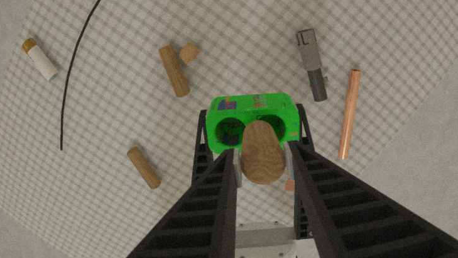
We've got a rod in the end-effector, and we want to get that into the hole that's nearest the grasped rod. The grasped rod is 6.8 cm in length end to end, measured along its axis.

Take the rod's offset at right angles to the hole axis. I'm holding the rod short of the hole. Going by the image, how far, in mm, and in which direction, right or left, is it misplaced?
7.8 mm, left
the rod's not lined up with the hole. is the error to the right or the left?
to the left
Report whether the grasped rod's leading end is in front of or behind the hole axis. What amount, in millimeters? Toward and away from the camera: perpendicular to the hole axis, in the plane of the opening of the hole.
behind, 1.2 mm
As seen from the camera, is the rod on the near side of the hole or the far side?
far
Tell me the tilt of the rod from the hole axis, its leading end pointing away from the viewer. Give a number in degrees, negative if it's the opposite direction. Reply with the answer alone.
13
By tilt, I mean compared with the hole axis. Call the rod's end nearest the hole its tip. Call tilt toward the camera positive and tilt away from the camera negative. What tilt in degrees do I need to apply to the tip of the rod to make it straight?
+13°
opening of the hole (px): (270, 130)
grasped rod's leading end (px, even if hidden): (258, 135)
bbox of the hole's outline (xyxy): [254, 115, 285, 144]
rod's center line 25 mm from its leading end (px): (260, 143)
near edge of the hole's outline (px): (267, 115)
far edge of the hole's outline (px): (272, 144)
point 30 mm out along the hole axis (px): (274, 151)
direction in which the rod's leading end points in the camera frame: [-0.06, -0.13, 0.99]
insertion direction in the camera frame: [-0.08, -0.36, 0.93]
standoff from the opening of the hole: 2.1 mm
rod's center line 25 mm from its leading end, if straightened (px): (261, 153)
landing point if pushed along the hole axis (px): (258, 134)
